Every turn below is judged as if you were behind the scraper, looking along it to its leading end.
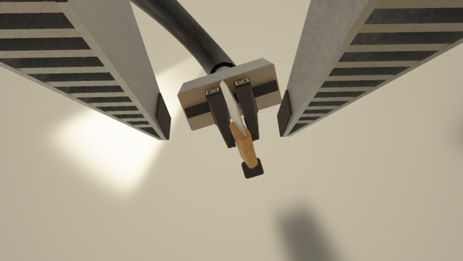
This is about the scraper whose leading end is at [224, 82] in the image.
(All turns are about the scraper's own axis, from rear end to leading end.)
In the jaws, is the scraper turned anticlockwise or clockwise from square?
Clockwise
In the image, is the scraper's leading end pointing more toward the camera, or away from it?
Toward
